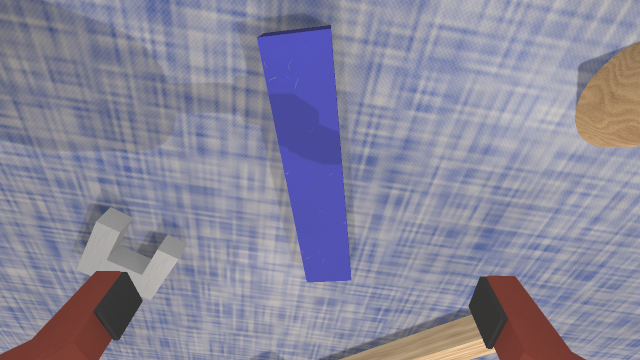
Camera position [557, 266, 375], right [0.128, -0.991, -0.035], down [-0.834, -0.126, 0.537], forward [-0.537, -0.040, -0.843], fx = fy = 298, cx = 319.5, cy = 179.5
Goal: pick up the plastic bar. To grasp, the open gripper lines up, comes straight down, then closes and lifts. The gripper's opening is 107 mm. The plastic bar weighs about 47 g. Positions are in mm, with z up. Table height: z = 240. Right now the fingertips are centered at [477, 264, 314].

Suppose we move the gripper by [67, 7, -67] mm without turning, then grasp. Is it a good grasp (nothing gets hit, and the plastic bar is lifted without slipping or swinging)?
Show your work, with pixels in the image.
Open fingertips: [176, 30] and [455, 24]
Their height above the table: 7 mm
Way in: clear.
The fingers overlap it by 6 mm from their tips.
Width at the pads: 27 mm
Once gripped, the pads press on it head-on.
Weight: about 47 g
Center of mass: [316, 181], 68 mm horizontally from the middle of where it's gripped
The pads can hold that.
Answer: Yes.

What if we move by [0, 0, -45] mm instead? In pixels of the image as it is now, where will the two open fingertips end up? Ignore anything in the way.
[190, 202] and [431, 203]
